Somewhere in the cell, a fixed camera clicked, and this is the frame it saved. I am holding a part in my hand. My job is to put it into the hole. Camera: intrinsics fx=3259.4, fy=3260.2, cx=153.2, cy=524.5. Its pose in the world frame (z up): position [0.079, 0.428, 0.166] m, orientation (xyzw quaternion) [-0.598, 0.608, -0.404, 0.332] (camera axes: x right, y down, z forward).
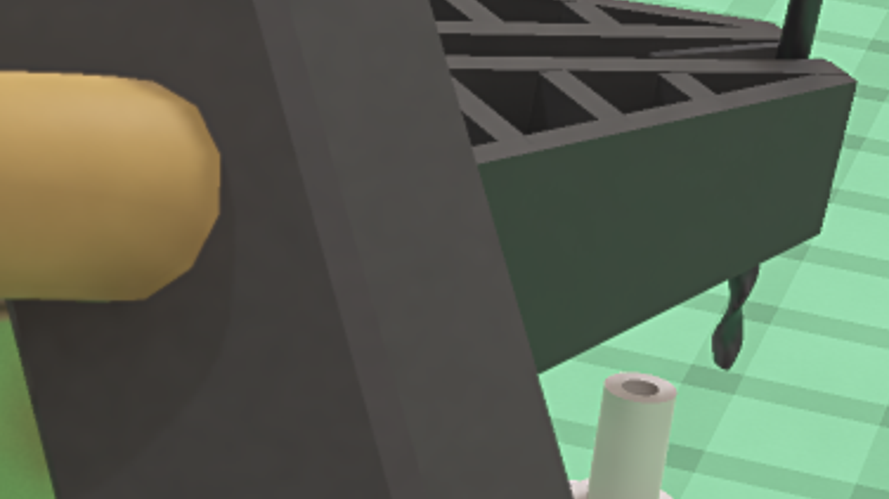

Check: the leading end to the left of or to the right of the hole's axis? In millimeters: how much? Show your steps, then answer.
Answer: Leading end at (721, 363), hole at (640, 387)
Gap along the axis ≈ 1.7 mm
Pushed straight in, it lands at (719, 378)
Its miss has a component of 75.9 px to the right
Scale that way ≈ 9.91 px/mm
Offset = 75.9 / 9.91 = 7.7 mm
Answer: right, 7.7 mm

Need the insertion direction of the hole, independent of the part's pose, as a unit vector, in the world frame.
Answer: [0.00, 0.00, -1.00]

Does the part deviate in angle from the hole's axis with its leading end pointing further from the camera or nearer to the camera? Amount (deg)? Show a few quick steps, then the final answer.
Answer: If it were straight, the part would be seen about 67° from end-on
It's seen about 64° from end-on
Its tail end leans 67 - 64 = 3° nearer to the camera, so its leading end points further from the camera
Answer: further, 3 degrees

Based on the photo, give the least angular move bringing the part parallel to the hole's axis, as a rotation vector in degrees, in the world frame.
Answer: [-2, 4, 0]

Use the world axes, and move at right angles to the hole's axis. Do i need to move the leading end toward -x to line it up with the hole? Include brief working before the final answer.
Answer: Move to the right ≈ -7.7 mm, along [-0.27, -0.96, 0.00]
Move further from the camera ≈ -5.5 mm, along [0.96, -0.27, 0.00]
x: -7.7 × -0.27 + -5.5 × 0.96 = -3.2 mm
Answer: yes

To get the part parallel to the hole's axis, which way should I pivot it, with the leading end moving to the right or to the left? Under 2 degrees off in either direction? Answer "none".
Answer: right

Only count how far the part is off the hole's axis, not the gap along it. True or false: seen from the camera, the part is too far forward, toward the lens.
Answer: False

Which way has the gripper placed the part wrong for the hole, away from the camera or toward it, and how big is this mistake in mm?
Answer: Away from the camera, 5.5 mm.

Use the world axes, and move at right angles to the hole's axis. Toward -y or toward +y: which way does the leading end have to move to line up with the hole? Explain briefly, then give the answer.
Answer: Move to the right ≈ -7.7 mm, along [-0.27, -0.96, 0.00]
Move further from the camera ≈ -5.5 mm, along [0.96, -0.27, 0.00]
y: -7.7 × -0.96 + -5.5 × -0.27 = 8.9 mm
Answer: +y
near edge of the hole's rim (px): (639, 395)
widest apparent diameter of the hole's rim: 38 px
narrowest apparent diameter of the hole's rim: 15 px
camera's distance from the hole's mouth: 33.5 cm
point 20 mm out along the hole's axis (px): (670, 203)
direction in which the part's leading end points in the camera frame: [-0.12, 0.85, 0.51]
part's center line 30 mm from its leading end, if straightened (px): (770, 85)
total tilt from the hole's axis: 4 degrees
